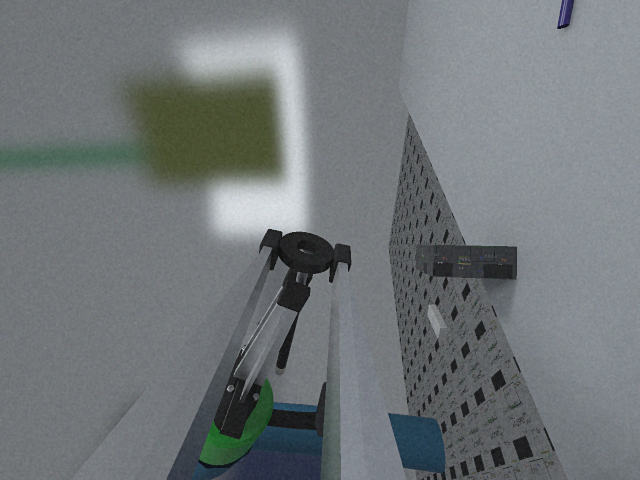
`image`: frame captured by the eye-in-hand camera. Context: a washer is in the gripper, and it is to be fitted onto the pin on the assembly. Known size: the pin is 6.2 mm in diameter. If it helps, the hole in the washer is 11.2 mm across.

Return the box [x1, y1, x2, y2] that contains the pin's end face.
[302, 246, 313, 253]

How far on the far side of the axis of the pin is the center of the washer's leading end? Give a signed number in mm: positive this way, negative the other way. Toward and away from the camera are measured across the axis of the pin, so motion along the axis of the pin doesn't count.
-9.7

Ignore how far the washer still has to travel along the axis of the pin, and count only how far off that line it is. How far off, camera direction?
9.7 mm too close to the camera.

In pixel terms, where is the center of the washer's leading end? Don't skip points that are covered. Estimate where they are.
(305, 255)

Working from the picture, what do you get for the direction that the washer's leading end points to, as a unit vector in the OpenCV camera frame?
[-0.23, 0.82, 0.52]

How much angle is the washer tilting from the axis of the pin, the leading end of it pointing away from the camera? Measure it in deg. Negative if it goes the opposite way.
0

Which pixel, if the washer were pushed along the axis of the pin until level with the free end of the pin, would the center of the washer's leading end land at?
(304, 259)

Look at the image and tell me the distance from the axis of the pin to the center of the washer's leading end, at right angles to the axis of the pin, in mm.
9.8
